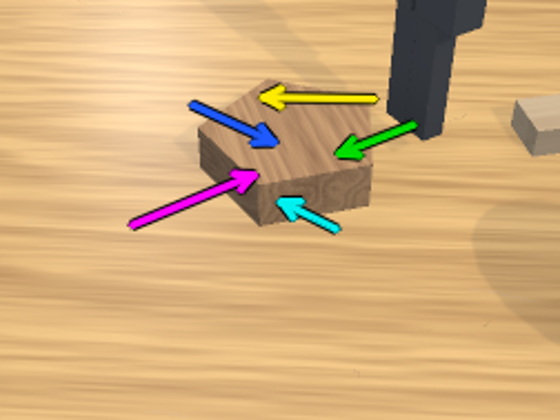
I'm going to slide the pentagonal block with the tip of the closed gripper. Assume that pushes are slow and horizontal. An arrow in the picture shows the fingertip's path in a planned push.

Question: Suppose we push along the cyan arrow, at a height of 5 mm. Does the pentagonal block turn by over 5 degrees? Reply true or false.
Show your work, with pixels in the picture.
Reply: The push goes from (336, 229) to (281, 201).
In the picture, it goes mostly left.
The center of mass is at (292, 149). Projected to the push's height, it's at (292, 160).
The push's line passes below the center of mass.
Pushing left, below the center of mass, turns it clockwise.
Answer: true
